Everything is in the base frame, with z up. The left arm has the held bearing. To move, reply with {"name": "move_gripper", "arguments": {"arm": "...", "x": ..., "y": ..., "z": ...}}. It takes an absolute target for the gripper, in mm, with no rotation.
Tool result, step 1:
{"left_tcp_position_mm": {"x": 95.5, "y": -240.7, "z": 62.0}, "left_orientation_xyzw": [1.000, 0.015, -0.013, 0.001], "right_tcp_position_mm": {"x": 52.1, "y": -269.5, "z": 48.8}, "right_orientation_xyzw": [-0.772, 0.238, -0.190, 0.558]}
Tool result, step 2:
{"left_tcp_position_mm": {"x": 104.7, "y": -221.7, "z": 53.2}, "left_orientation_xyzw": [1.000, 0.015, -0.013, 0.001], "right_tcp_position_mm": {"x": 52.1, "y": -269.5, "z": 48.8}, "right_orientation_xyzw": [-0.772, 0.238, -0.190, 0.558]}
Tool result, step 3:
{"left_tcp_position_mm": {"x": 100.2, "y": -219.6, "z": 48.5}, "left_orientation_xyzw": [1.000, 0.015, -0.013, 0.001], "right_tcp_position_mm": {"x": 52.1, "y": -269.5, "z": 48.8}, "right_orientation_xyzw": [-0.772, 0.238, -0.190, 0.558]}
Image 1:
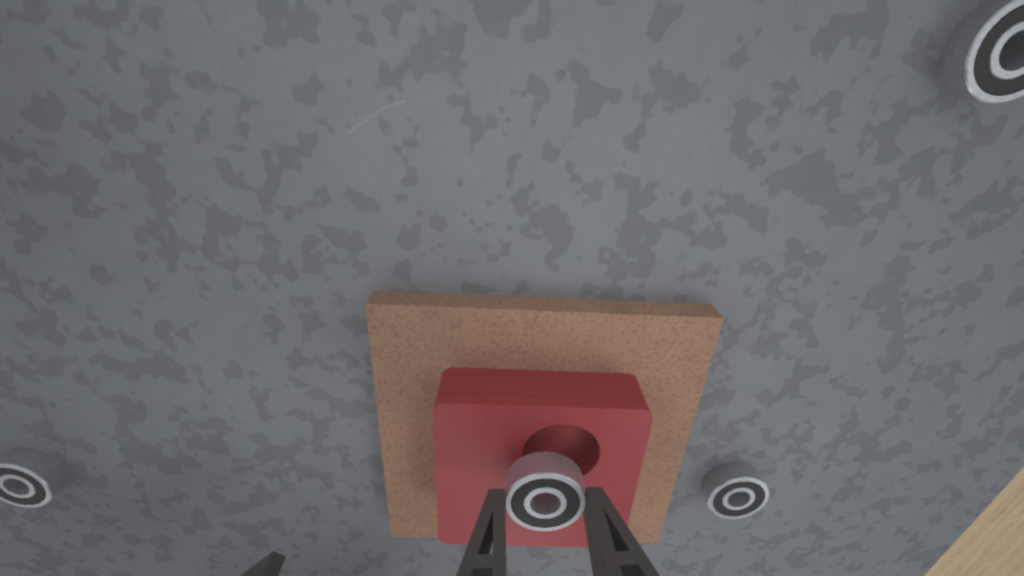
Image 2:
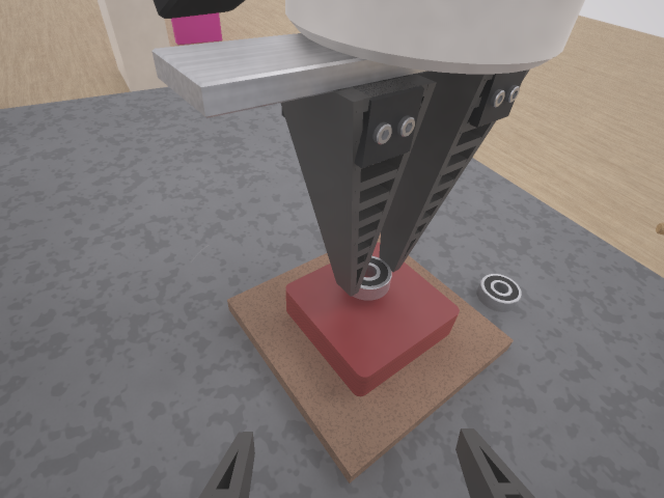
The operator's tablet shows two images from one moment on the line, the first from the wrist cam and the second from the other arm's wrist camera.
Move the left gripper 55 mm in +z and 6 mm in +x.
{"name": "move_gripper", "arguments": {"arm": "left", "x": 106.2, "y": -219.6, "z": 103.5}}

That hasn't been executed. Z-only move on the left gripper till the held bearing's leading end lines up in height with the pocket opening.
{"name": "move_gripper", "arguments": {"arm": "left", "x": 100.2, "y": -219.6, "z": 44.3}}

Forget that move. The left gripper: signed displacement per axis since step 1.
{"x": 4.7, "y": 21.1, "z": -13.5}

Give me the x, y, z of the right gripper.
{"x": 52.1, "y": -269.5, "z": 48.8}
